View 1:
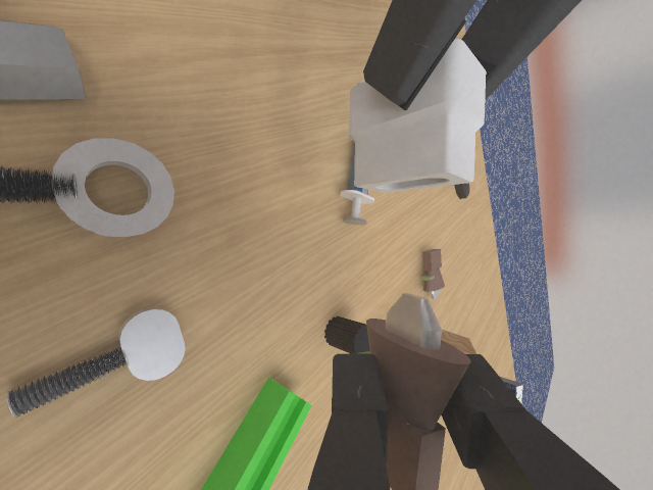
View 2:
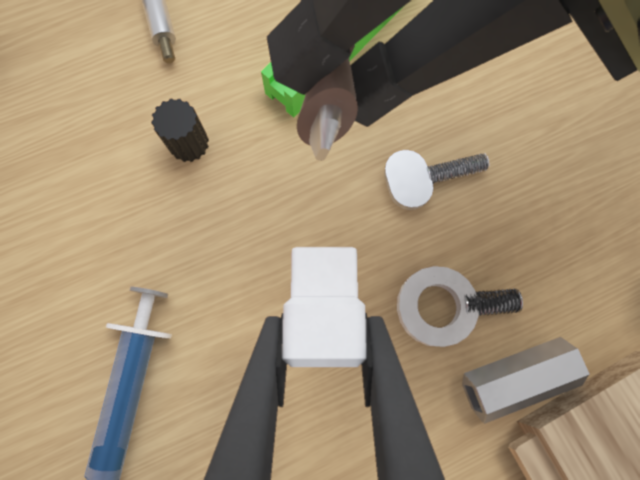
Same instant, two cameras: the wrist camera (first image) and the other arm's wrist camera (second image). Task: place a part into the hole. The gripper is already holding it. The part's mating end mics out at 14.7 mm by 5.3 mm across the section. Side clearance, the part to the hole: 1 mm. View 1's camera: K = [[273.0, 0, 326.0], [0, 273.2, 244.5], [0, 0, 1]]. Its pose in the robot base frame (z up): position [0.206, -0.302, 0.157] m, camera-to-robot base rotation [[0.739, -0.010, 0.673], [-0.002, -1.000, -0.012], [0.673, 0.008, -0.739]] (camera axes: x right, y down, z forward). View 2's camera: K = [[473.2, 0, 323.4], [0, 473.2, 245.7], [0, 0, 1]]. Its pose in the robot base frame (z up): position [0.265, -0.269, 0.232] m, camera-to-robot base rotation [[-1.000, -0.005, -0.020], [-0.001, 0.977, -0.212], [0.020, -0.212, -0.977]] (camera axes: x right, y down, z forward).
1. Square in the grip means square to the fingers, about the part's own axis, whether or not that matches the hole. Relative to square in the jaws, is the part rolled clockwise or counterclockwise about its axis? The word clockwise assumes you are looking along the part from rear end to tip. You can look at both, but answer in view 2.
clockwise
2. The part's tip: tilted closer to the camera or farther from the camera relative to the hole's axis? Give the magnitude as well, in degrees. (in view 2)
closer, 2.9 deg
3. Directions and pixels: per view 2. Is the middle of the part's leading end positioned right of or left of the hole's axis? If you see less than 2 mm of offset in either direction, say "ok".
ok
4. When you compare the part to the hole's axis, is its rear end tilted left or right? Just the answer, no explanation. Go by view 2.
right
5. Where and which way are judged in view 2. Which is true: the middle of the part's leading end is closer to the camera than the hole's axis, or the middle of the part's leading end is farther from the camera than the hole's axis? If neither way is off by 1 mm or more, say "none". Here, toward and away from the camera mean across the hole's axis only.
closer
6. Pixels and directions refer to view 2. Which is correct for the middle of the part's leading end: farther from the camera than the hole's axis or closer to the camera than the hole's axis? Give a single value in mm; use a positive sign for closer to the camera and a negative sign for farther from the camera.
+1.7
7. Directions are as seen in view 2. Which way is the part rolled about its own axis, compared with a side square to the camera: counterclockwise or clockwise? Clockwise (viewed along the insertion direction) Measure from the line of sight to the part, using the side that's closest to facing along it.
counterclockwise
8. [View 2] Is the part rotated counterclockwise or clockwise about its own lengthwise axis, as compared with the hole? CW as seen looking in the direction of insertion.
counterclockwise
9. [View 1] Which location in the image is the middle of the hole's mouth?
(410, 184)
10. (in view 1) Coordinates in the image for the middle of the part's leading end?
(415, 296)
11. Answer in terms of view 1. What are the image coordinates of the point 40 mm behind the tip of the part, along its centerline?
(394, 467)
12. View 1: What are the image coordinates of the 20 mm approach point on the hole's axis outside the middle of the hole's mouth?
(407, 271)
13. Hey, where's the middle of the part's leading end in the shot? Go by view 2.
(322, 154)
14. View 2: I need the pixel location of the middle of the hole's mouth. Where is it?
(324, 258)
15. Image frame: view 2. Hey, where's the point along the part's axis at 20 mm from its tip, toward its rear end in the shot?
(329, 84)
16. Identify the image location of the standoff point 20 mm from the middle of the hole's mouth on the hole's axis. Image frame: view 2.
(324, 178)
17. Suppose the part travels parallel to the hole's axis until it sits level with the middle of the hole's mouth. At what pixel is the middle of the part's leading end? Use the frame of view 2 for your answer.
(322, 257)
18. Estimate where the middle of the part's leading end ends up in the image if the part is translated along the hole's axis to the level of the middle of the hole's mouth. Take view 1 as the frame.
(418, 183)
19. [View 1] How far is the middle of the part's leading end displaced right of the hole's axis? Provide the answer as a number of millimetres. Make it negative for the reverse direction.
+1.7
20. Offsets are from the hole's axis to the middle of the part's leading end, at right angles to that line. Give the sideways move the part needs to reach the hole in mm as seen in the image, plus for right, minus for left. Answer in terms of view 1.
-1.7 mm
